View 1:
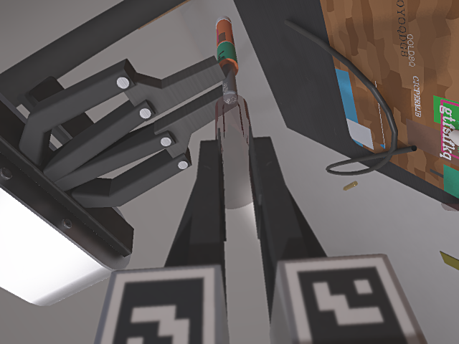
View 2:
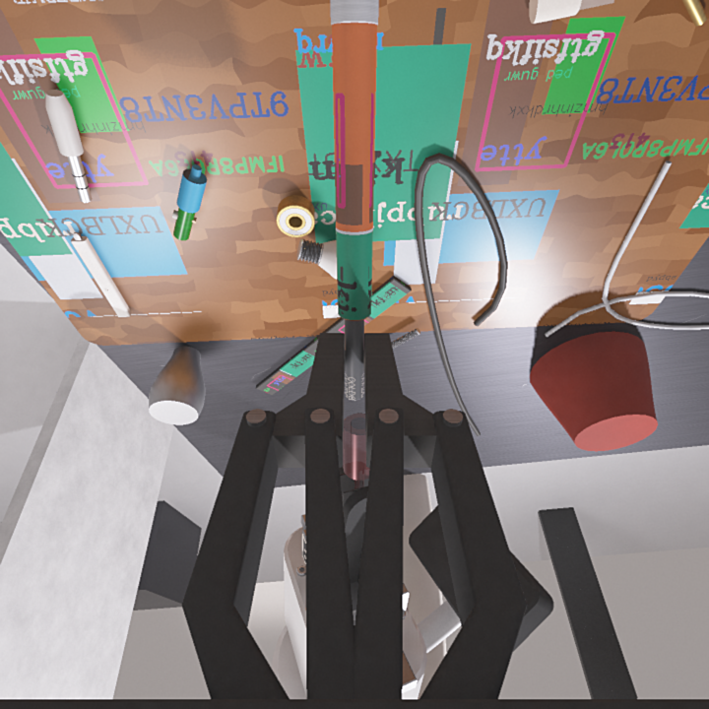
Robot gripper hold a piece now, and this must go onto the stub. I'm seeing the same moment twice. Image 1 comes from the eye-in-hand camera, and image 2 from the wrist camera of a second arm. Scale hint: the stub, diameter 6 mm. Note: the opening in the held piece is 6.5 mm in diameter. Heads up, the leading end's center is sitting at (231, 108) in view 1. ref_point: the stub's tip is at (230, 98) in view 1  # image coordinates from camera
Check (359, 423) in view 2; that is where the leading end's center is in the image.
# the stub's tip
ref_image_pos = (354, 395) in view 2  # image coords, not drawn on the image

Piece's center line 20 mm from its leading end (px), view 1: (234, 138)
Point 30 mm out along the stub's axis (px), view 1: (234, 139)
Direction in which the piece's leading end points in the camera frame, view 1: [-0.04, -0.64, 0.77]
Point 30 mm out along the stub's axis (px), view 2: (354, 462)
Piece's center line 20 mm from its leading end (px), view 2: (359, 465)
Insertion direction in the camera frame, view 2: [0.00, -0.86, -0.51]
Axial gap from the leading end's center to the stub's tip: 12.2 mm
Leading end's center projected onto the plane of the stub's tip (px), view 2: (360, 394)
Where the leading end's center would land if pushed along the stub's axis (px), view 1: (229, 93)
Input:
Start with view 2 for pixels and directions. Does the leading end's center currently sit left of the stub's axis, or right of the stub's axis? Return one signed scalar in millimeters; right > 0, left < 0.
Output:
+1.9
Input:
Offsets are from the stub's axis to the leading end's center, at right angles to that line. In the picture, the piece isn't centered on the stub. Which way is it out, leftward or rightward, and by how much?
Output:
Rightward, 1.9 mm
